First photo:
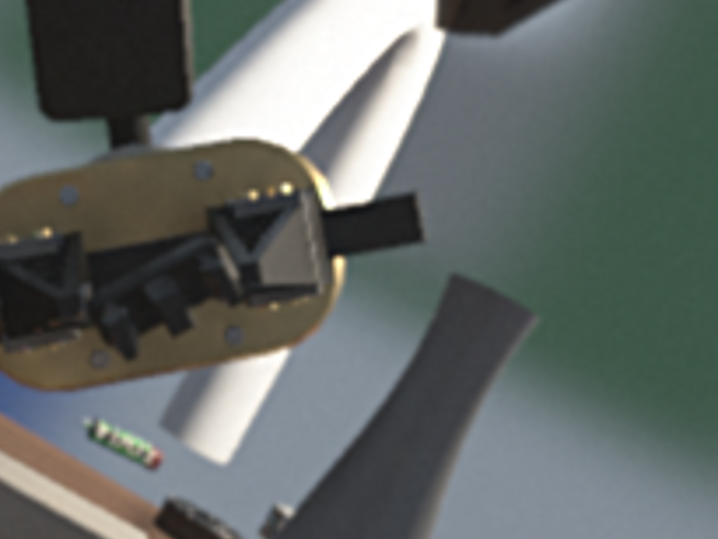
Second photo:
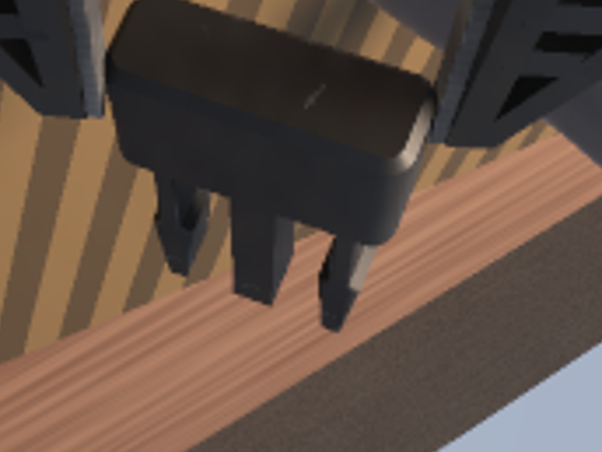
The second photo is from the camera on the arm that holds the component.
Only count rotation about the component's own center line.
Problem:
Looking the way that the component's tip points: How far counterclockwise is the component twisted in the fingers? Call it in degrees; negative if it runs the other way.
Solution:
-17.1

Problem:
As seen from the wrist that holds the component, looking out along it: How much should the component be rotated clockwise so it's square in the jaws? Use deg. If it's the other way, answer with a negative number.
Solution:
-17.1

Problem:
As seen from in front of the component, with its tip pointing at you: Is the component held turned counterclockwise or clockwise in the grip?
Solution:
counterclockwise

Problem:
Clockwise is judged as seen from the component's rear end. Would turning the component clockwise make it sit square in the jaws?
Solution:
no

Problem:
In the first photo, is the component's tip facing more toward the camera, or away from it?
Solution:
toward
